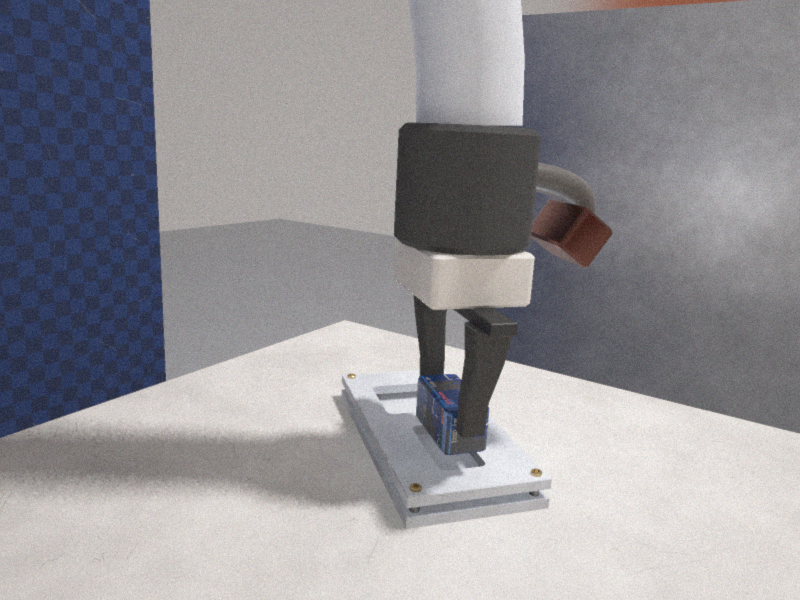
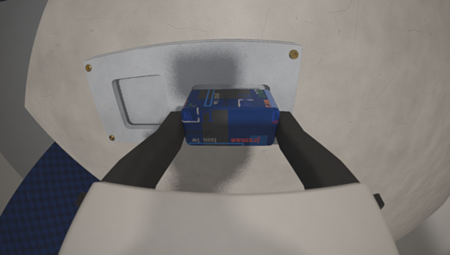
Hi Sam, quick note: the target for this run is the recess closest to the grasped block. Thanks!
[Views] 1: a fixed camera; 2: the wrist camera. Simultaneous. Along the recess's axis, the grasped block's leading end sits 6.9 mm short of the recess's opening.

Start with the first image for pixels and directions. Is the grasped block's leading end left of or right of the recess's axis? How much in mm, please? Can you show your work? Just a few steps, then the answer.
Leading end at (448, 432), recess at (447, 444)
Gap along the axis ≈ 6.9 mm
Pushed straight in, it lands at (448, 444)
Its miss has a component of 1.1 px right
Scale that way ≈ 1.9 px/mm
Offset = 1.1 / 1.9 = 0.6 mm
Answer: right, 0.6 mm
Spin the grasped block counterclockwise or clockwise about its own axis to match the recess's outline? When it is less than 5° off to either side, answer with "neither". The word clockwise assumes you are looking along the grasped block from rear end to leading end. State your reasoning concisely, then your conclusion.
Across its leading end, its midline runs from (429, 434) to (467, 430)
Matched to the recess, that would run from (429, 434) to (467, 430)
So it's rolled about 0°
Answer: neither
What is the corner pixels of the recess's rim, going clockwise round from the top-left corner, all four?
(410, 426), (452, 422), (488, 465), (440, 471)
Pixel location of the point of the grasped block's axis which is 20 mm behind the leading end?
(451, 397)
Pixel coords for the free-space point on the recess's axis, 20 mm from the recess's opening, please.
(449, 409)
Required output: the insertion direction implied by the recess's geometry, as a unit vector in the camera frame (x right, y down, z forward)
[-0.05, 0.97, 0.23]
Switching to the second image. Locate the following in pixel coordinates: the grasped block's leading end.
(230, 106)
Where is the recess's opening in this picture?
(230, 102)
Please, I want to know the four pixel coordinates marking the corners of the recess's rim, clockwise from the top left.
(191, 84), (270, 84), (266, 119), (194, 119)
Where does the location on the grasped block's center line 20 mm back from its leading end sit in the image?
(230, 125)
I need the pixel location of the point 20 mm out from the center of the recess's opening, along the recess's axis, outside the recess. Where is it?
(231, 119)
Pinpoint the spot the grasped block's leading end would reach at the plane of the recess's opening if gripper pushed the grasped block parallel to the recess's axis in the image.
(230, 101)
